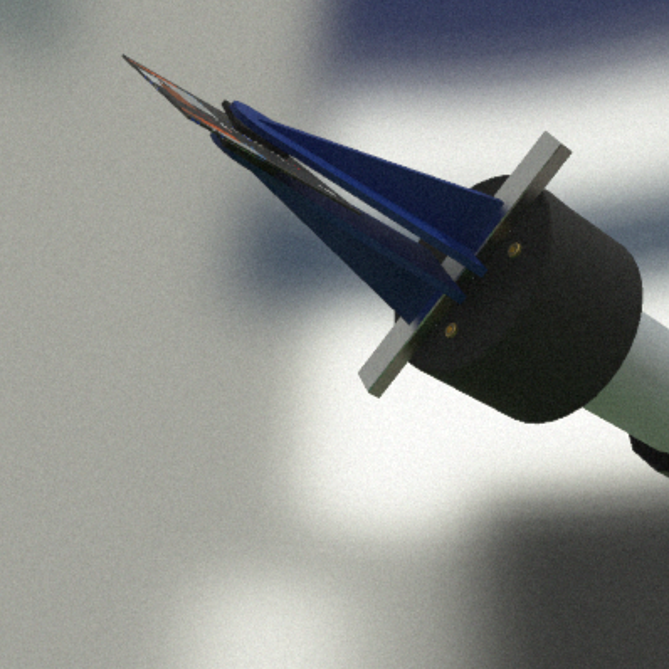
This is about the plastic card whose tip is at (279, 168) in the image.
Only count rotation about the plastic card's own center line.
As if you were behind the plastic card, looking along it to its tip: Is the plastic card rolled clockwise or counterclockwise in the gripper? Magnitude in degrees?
1.5° clockwise
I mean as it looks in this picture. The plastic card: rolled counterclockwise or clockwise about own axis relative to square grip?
Counterclockwise
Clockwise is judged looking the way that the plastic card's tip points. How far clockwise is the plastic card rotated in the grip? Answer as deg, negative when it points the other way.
1.5
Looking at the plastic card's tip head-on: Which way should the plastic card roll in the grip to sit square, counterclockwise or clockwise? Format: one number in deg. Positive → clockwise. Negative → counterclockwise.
1.5
